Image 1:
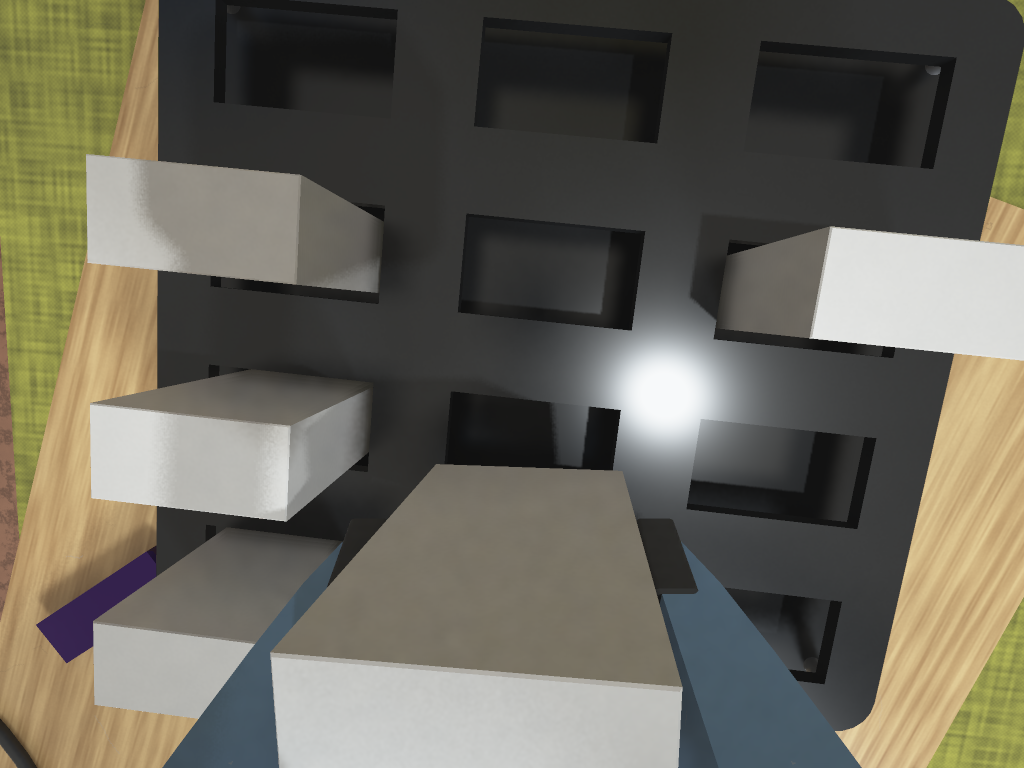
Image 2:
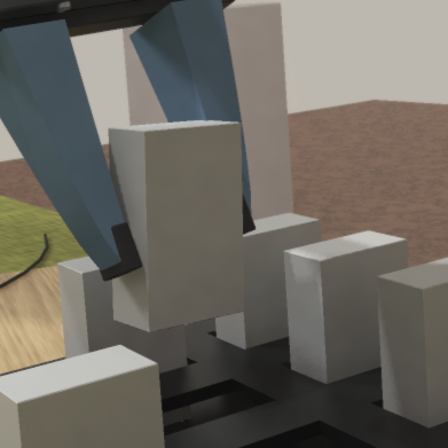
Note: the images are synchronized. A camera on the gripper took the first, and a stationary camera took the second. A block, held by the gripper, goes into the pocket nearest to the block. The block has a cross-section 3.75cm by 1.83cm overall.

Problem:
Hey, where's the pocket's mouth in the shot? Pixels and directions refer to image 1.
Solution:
(530, 446)
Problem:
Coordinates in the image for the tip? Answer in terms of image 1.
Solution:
(527, 510)
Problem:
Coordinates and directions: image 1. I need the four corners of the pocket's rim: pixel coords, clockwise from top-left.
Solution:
(450, 391), (620, 410), (608, 500), (443, 480)
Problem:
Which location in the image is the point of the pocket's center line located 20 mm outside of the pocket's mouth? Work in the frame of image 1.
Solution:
(529, 470)
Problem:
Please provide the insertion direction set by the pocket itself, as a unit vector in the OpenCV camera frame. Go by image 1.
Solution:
[0.05, -0.14, 0.99]
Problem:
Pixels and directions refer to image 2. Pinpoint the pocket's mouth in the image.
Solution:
(197, 406)
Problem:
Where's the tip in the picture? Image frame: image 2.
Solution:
(179, 316)
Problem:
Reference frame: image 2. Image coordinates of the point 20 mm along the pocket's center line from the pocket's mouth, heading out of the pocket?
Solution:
(193, 343)
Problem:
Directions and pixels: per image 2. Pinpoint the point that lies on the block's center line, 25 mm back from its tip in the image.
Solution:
(177, 236)
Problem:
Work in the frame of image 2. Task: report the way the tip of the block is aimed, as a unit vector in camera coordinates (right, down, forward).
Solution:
[0.03, 1.00, 0.07]
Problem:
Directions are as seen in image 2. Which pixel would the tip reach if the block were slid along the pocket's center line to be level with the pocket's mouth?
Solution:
(185, 400)
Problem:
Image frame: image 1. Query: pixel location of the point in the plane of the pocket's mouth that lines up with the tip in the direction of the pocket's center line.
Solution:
(529, 469)
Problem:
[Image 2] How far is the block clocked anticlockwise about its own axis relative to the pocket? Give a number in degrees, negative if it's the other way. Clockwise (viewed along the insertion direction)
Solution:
6
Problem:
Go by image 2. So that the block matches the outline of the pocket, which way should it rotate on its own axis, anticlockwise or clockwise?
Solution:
clockwise
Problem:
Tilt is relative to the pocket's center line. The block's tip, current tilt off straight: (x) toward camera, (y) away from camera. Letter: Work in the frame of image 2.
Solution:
x
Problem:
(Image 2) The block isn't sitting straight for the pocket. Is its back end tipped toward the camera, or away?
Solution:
Away
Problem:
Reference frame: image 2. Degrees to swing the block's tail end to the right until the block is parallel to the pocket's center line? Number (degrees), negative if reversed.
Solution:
-3
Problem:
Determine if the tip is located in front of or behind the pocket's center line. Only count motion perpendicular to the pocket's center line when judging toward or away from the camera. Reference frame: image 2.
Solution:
behind
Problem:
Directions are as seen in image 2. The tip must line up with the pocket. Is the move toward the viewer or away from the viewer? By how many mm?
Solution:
4.9 mm toward
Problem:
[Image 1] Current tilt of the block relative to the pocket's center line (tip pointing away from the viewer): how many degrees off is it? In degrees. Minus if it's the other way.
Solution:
-1
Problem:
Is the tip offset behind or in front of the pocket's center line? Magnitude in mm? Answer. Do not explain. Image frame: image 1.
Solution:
6.1 mm behind
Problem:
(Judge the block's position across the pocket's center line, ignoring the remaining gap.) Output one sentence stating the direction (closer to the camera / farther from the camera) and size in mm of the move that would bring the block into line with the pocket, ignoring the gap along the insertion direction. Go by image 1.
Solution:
Move it 6.1 mm closer to the camera.
